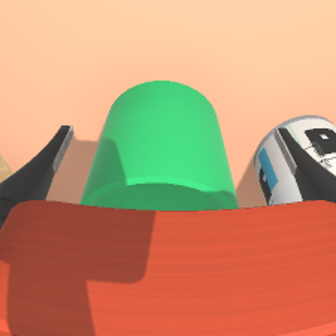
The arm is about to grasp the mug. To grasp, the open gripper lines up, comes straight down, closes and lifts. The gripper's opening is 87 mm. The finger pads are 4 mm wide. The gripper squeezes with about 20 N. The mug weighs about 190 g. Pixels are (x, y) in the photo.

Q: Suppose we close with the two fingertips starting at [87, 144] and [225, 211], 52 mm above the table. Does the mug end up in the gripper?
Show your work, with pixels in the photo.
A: Way in: clear.
The fingers overlap it by 35 mm from their tips.
Width at the pads: 71 mm
Once gripped, the pads press on it head-on.
Weight: about 190 g
Center of mass: [158, 173], 6 mm horizontally from the middle of where it's gripped
The pads can hold that.
Answer: Yes.
